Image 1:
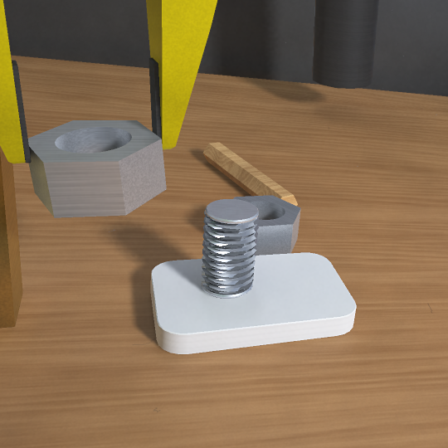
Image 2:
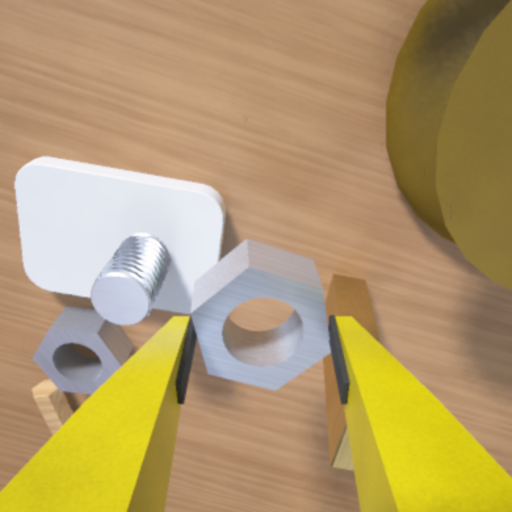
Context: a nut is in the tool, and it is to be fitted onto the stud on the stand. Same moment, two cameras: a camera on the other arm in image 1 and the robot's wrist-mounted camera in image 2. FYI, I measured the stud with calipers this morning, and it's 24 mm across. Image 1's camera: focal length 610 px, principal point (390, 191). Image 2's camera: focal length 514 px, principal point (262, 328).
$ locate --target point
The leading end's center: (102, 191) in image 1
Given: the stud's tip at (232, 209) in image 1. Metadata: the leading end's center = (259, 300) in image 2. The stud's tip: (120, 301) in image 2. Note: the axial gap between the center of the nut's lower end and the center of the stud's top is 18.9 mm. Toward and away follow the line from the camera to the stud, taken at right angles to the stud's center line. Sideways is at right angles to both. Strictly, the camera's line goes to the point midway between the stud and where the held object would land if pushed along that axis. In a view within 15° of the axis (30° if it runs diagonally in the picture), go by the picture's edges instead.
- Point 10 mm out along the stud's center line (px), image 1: (233, 188)
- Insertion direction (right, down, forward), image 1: [-0.16, 0.91, 0.37]
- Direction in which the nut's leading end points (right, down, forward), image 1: [-0.07, 0.89, 0.44]
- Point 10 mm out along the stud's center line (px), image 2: (112, 314)
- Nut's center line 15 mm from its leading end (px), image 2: (262, 323)
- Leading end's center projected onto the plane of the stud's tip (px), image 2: (263, 273)
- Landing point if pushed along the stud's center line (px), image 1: (103, 237)
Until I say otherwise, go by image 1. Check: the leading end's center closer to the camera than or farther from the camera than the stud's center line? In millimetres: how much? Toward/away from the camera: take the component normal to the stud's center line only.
27 mm closer
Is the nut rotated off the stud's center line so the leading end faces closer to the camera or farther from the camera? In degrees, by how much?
3° farther
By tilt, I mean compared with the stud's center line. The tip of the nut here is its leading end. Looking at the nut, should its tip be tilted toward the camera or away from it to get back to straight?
toward
